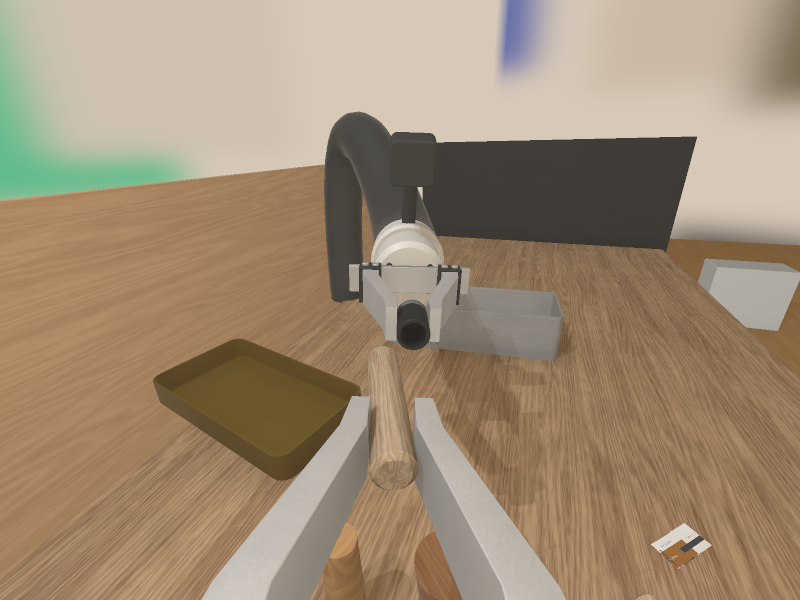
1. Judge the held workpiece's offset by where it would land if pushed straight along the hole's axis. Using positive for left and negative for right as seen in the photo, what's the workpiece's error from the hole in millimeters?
+16.5 mm
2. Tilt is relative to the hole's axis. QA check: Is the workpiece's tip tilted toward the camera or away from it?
The tip is tilted 3° away from the camera.
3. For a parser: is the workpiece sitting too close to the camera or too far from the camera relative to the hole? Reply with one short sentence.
It is too close to the camera.
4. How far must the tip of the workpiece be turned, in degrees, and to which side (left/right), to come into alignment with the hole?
5 degrees, right
